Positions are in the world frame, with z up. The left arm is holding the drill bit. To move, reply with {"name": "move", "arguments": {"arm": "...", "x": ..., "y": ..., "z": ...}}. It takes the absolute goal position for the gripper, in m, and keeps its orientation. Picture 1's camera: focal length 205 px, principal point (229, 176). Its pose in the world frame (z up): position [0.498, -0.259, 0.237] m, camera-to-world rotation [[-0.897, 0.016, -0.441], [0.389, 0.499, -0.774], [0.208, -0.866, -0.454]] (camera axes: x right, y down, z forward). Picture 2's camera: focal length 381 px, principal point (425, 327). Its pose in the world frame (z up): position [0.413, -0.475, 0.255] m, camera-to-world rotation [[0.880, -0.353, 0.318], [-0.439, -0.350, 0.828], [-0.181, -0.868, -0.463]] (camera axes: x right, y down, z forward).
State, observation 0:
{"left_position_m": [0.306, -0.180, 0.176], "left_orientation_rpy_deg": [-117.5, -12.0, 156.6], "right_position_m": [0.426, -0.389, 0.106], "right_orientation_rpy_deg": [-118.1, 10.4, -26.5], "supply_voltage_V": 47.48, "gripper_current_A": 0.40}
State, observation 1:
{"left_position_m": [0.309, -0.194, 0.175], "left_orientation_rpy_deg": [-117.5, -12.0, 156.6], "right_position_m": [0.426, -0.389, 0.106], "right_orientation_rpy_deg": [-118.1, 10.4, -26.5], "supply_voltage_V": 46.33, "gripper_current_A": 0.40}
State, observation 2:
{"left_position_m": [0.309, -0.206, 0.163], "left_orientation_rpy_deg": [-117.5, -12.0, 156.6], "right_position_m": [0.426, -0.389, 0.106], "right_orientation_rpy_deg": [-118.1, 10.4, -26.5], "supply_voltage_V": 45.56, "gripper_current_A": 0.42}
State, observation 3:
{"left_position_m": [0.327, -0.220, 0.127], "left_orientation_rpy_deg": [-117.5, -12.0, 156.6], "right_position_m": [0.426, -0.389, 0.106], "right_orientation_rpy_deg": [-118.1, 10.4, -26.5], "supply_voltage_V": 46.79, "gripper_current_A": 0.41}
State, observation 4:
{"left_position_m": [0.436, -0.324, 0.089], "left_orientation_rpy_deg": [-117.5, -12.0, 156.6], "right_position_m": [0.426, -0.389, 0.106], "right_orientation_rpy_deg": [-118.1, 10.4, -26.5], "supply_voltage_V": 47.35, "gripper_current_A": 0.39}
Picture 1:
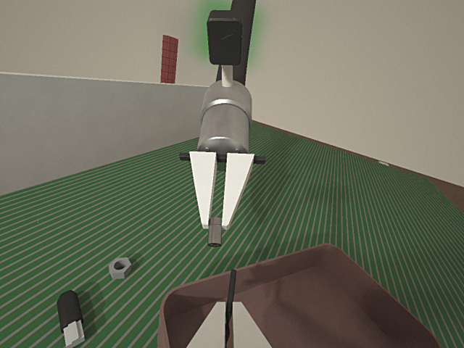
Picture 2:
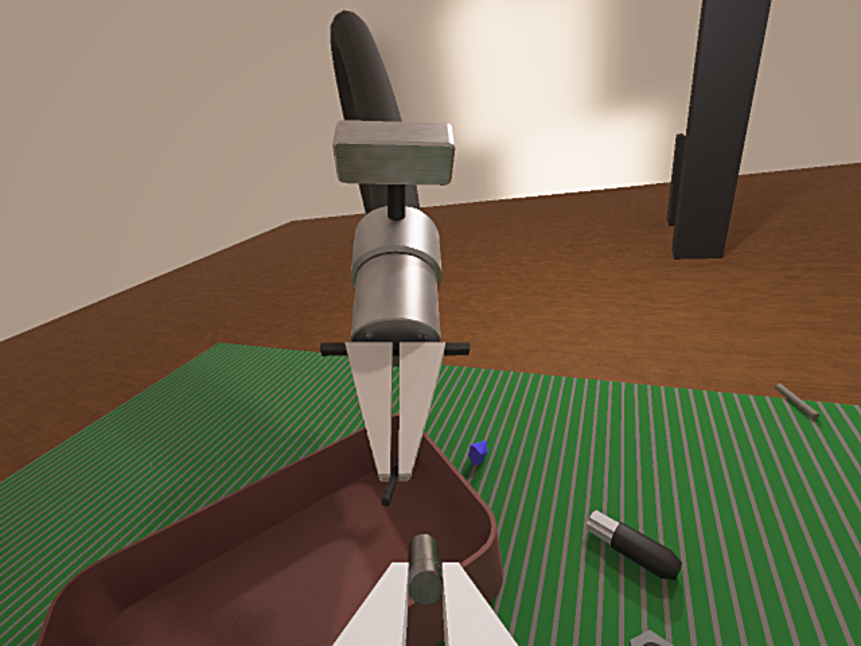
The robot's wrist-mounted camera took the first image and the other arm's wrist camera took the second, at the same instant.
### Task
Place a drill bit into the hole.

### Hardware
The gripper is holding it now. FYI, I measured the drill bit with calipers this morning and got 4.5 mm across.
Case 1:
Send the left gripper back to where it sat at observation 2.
{"name": "move", "arguments": {"arm": "left", "x": 0.309, "y": -0.206, "z": 0.163}}
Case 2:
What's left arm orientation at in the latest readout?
[-117.5, -12.0, 156.6]
